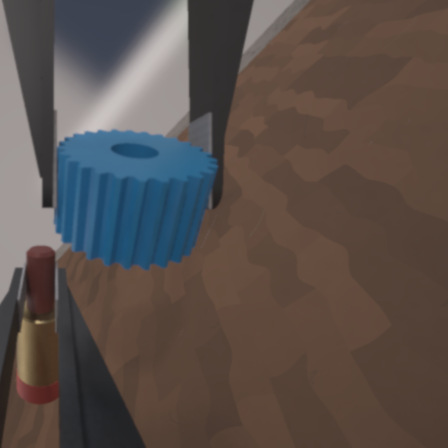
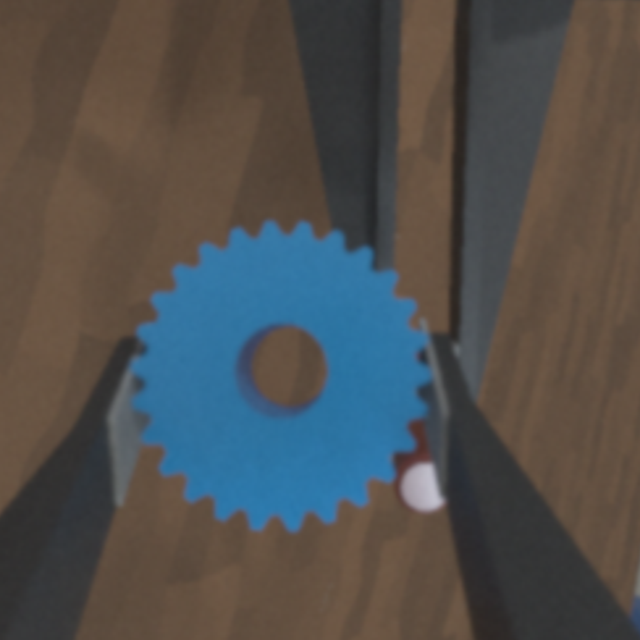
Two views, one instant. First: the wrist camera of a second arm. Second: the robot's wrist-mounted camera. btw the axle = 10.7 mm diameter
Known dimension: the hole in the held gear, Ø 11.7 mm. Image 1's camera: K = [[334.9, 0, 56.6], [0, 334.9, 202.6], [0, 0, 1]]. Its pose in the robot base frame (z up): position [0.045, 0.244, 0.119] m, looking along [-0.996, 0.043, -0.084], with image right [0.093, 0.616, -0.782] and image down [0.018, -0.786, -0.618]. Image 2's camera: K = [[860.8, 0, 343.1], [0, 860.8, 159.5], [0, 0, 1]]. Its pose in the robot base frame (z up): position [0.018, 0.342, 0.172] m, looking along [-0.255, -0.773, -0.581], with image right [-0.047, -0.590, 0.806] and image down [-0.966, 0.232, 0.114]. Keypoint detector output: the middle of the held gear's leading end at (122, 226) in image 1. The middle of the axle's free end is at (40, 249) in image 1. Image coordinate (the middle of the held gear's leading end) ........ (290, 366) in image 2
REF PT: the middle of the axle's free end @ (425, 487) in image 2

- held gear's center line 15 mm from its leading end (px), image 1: (130, 176)
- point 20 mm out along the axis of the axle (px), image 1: (41, 194)
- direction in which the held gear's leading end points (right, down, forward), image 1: [-0.05, 0.88, 0.46]
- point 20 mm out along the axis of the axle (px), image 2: (442, 545)
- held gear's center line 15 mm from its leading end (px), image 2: (284, 368)
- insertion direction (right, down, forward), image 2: [-0.03, -0.06, 1.00]
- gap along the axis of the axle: 16.4 mm
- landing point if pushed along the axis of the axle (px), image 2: (293, 337)
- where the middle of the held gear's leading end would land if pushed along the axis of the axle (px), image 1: (119, 281)

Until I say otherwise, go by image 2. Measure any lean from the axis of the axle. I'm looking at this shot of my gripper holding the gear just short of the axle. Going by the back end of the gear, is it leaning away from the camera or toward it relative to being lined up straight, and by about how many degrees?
Toward the camera, 15°

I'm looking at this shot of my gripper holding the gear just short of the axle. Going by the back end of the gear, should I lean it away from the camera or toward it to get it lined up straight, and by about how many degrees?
Away from the camera, 15°

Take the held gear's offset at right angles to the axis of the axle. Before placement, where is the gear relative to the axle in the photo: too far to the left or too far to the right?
It's too far to the left.

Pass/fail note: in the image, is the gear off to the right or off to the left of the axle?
Off to the left

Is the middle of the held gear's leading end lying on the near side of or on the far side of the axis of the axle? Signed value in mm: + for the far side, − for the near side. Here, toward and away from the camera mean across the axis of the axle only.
-29.2

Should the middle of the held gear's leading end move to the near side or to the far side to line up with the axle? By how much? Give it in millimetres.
29.2 mm to the far side

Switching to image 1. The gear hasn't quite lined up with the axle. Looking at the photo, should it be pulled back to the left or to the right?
It should be pulled back to the left.

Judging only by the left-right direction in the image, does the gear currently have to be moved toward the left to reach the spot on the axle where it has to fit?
Yes
